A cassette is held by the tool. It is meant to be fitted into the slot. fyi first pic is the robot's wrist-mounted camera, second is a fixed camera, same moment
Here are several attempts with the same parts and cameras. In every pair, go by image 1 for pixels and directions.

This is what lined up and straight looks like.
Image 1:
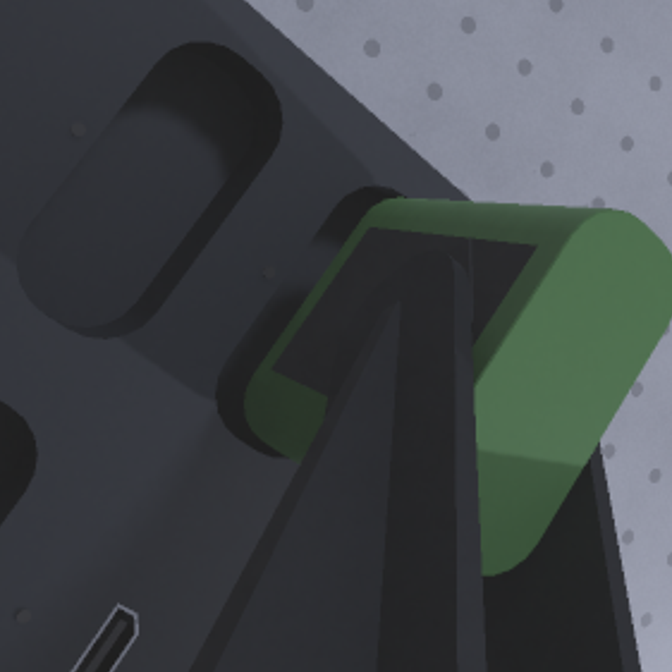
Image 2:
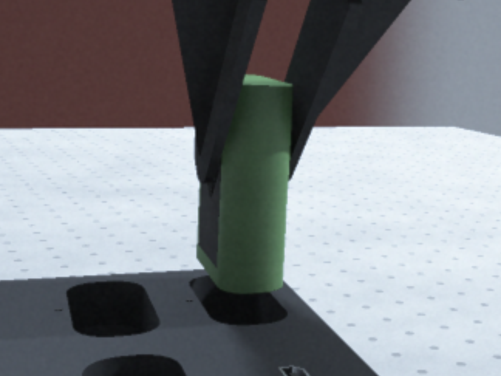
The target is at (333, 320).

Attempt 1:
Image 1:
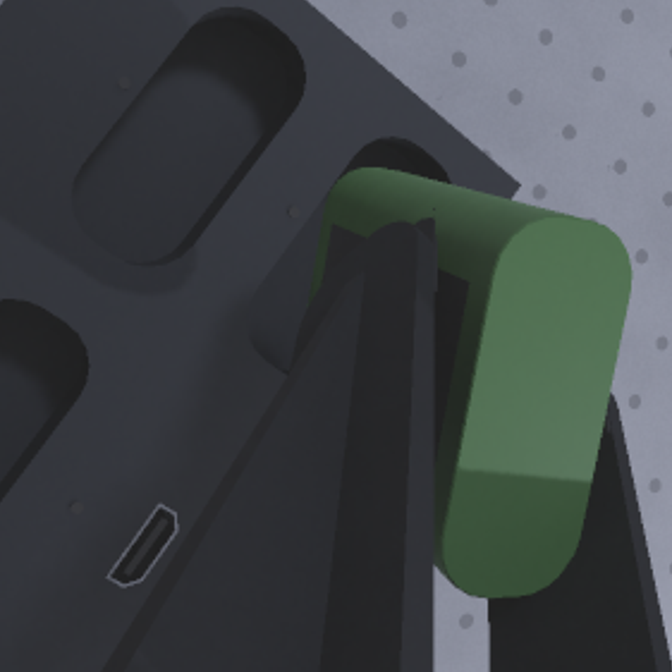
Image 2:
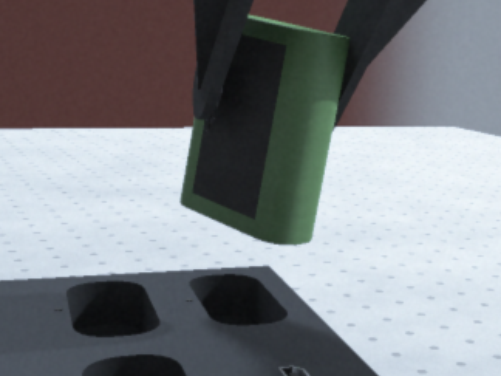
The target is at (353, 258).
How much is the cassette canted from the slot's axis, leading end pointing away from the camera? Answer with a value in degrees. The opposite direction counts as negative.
-4.5
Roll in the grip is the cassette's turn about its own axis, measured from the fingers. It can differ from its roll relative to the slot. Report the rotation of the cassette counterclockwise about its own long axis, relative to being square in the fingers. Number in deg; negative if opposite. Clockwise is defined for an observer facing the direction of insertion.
29.0
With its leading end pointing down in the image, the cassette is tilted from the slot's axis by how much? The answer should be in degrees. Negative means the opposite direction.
-6.1
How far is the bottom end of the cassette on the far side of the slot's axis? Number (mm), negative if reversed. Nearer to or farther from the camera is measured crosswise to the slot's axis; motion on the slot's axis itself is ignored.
-5
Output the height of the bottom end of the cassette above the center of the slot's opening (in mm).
26

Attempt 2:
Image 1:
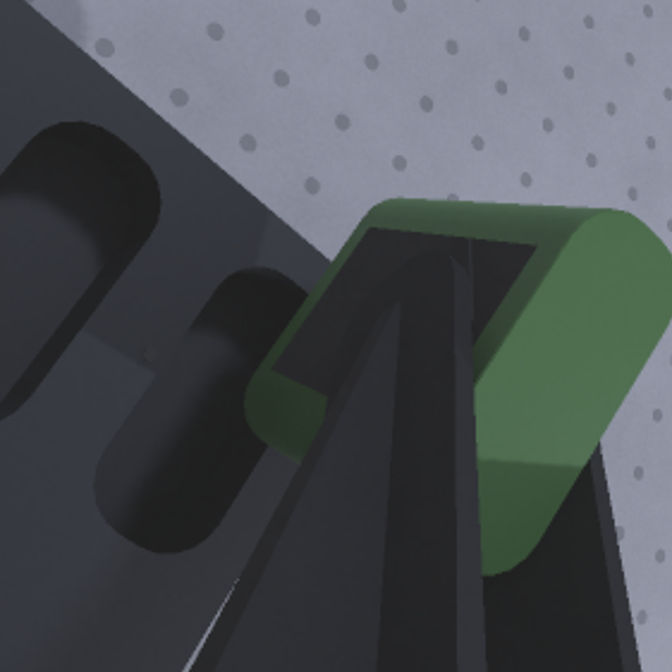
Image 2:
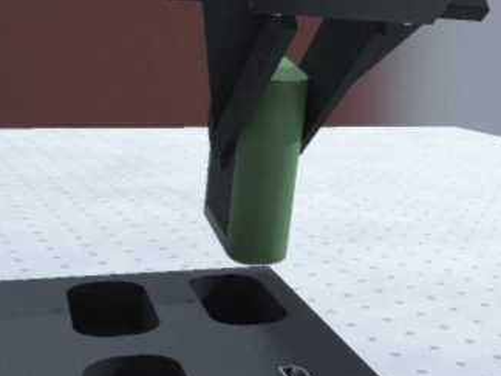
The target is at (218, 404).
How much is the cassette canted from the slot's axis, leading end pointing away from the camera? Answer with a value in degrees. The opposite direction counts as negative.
6.8
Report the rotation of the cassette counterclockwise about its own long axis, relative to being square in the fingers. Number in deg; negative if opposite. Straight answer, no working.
0.0
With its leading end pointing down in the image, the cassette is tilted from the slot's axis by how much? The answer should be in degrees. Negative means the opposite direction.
-9.5
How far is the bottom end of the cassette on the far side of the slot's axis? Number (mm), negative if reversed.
17
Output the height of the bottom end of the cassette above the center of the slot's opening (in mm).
15

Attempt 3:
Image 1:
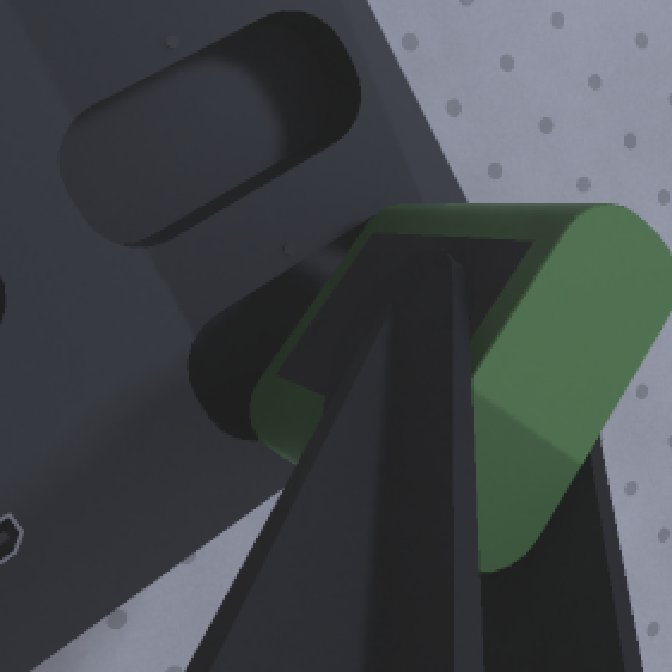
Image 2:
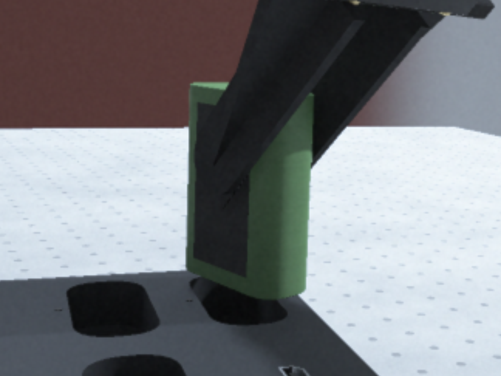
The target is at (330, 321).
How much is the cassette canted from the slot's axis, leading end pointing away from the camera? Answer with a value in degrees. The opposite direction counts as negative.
0.7
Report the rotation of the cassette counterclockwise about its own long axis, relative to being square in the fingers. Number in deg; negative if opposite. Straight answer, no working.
0.0
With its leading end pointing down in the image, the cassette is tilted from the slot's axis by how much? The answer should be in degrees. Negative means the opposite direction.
0.6
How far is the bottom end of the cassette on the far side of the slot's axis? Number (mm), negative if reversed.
3
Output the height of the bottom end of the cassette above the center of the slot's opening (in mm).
5

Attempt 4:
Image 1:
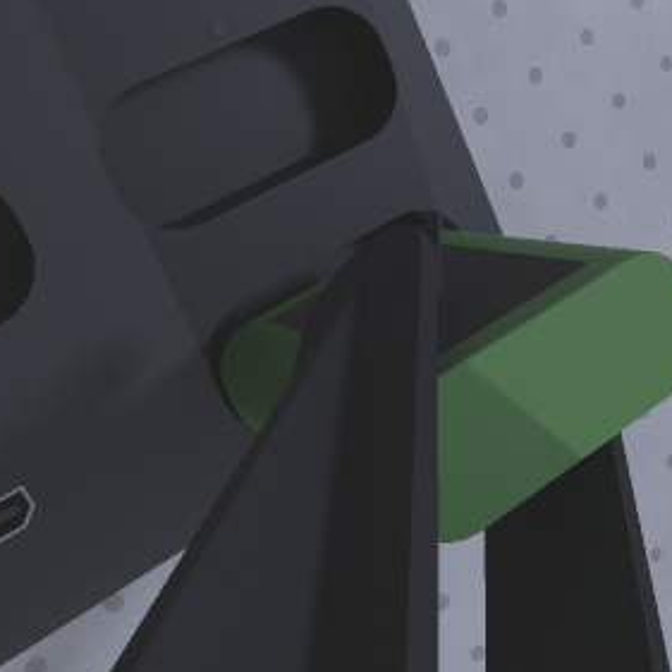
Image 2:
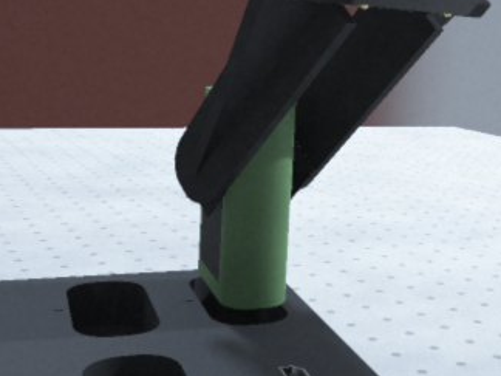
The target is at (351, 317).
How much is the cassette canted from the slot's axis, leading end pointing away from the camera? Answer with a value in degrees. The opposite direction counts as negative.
0.0
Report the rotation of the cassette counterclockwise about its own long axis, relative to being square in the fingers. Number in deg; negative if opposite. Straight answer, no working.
-26.9
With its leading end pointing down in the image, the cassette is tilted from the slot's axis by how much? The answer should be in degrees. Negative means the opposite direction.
0.0
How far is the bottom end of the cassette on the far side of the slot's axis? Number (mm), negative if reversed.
-1
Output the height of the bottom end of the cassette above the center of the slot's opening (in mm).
4
